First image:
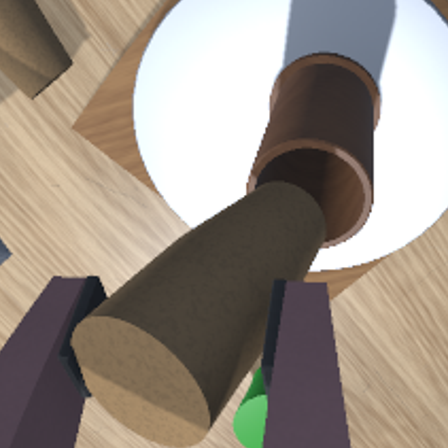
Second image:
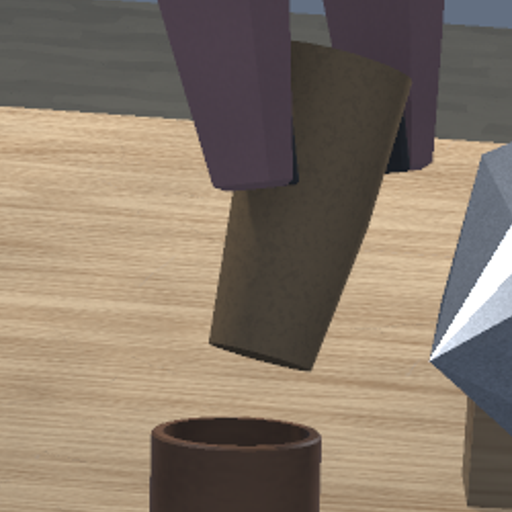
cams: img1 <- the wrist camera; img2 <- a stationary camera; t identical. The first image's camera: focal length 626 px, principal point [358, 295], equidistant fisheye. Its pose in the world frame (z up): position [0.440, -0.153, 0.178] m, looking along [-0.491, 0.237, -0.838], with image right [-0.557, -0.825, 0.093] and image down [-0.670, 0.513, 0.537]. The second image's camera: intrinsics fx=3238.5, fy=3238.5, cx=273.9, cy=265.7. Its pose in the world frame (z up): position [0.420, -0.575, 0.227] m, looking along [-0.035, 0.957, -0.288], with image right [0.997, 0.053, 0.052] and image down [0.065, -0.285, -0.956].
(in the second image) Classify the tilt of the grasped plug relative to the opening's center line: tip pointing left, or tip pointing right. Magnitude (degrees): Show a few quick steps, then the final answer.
Tip at [259, 357]
30 mm back along its center line: [313, 162]
If it were straight, that would be at [265, 154]
The difference has a component of 48.3 px right
At about 6.8 px/mm, that's 48.3 / 6.8 = 7.1 mm
Its back end leans asin(7.1 / 30) = 14° that way, so its tip points left
Answer: Left, 14 degrees

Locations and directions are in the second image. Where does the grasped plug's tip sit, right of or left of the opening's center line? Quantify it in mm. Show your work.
Tip at [259, 357], opening at [236, 431]
Gap along the axis ≈ 10.9 mm
Pushed straight in, it lands at [257, 430]
Its miss has a component of 21.3 px right
Scale that way ≈ 6.79 px/mm
Offset = 21.3 / 6.79 = 3.1 mm
Answer: Right, 3.1 mm

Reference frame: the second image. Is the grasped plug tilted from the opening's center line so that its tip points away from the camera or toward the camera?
Toward

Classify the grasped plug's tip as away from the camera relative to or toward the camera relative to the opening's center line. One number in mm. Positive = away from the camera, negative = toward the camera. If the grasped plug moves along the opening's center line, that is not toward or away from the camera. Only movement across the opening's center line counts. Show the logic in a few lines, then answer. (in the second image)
The second image: tip at [259, 357], opening at [236, 431]
The first image: tip at [285, 221], opening at [309, 198]
Let g be the gap along the axis, d the offset away from the second image's camera, and s the offset to the right in the second image
s ≈ 3.1 mm
In the second image it looks 11.1 mm out along the axis: 0.98 g + 0.19 d = 11.1
In the first image it looks -3.5 mm across the axis (right is positive): -0.68 d - 0.73 s = -3.5
Solving: g = 11.0 mm, d = 1.8 mm
Answer: +1.8

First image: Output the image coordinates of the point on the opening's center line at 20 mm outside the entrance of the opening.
[299, 257]

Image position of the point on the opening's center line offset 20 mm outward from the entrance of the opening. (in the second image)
[240, 297]

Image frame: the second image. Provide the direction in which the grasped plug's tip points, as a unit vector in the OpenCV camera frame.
[-0.26, 0.96, -0.10]

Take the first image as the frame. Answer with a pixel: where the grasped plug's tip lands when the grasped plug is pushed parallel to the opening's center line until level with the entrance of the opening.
[292, 191]

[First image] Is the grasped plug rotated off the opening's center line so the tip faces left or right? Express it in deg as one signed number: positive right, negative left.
+19

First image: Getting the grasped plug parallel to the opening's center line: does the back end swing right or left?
Right

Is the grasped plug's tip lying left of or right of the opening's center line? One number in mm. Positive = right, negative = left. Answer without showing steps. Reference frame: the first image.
-3.5

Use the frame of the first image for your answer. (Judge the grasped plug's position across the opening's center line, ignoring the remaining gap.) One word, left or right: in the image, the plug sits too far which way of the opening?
left
